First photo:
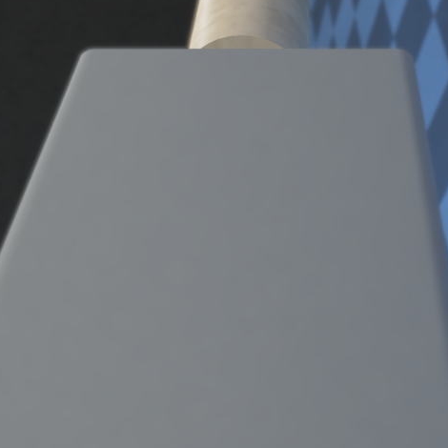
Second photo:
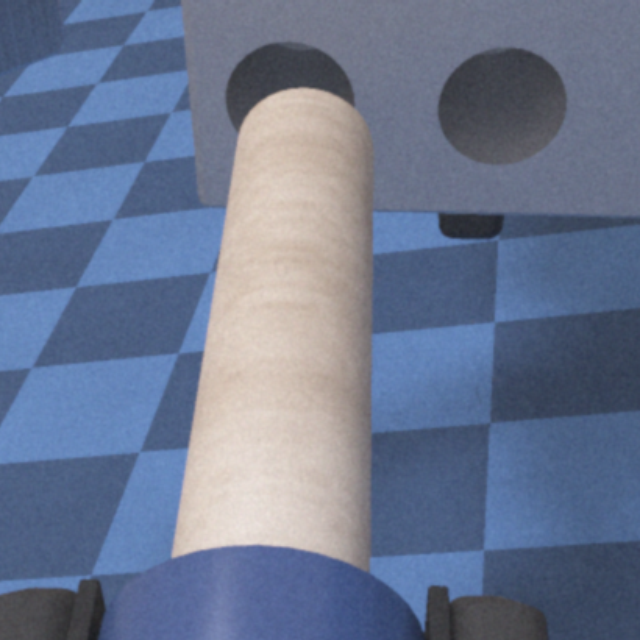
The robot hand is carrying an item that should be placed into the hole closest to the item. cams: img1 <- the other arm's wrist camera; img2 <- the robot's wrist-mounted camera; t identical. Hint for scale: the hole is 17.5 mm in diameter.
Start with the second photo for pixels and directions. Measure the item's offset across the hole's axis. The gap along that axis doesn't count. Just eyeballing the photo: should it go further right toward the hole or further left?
It should go further left.
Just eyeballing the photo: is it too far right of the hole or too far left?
It's too far right.
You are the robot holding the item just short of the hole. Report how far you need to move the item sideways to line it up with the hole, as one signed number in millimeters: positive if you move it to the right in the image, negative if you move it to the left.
-2.6 mm
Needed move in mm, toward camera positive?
-2.3 mm
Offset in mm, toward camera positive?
2.3 mm
